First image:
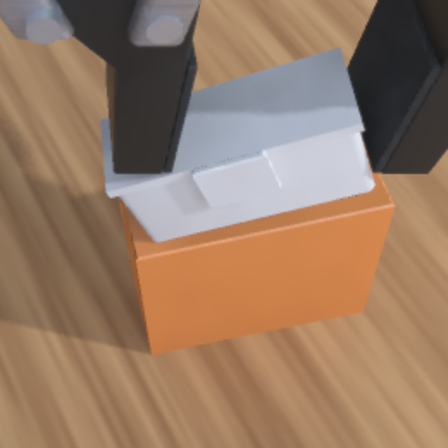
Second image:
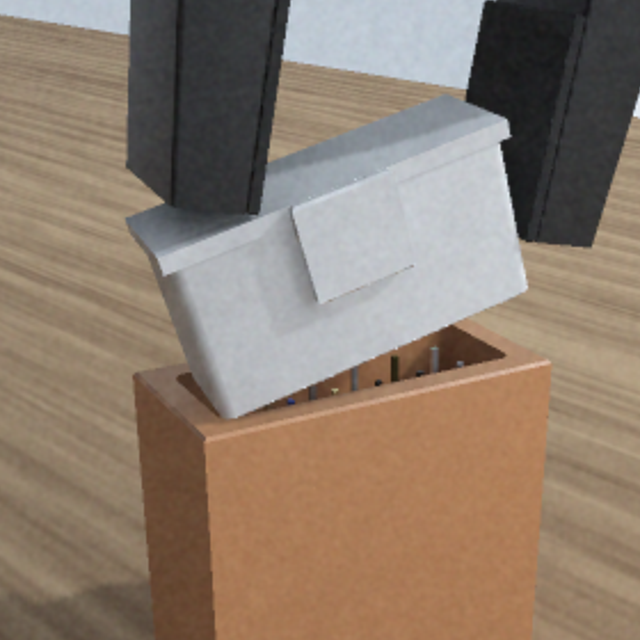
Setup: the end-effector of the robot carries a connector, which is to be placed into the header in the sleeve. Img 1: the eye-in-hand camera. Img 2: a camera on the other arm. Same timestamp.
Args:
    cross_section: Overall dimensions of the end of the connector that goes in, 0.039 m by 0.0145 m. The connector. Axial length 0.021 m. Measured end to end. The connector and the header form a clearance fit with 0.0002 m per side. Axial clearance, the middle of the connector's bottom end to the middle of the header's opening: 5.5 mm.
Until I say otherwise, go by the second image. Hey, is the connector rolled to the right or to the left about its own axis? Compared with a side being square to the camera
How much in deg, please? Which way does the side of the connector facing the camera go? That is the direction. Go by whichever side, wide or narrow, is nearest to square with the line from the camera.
Right, 16°

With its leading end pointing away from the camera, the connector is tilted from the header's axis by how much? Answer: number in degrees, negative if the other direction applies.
7

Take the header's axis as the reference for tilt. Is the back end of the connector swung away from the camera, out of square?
No

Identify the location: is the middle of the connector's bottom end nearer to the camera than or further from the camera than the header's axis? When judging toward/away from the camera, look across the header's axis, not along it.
Nearer

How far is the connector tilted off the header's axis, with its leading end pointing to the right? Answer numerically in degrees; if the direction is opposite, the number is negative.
14

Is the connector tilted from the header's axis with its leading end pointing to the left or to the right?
Right

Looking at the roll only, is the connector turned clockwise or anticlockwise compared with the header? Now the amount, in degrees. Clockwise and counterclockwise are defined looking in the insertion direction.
Clockwise, 7°

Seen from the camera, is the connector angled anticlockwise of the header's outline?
No
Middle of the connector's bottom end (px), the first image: x=252, y=183
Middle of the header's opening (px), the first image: x=246, y=183
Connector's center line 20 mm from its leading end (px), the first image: x=221, y=123
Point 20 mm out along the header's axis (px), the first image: x=249, y=117
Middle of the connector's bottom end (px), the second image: x=359, y=333
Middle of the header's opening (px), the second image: x=344, y=365
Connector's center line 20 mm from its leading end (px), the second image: x=314, y=175
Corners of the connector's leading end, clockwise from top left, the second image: x=190, y=374, x=475, y=254, x=532, y=290, x=225, y=424
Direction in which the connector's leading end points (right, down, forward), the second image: [0.24, 0.82, 0.52]
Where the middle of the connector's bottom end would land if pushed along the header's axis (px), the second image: x=359, y=376
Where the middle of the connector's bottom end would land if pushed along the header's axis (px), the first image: x=251, y=200

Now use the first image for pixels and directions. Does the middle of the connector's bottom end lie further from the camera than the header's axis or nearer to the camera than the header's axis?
Nearer

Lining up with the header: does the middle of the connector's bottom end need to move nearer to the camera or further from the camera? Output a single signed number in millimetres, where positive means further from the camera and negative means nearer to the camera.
4
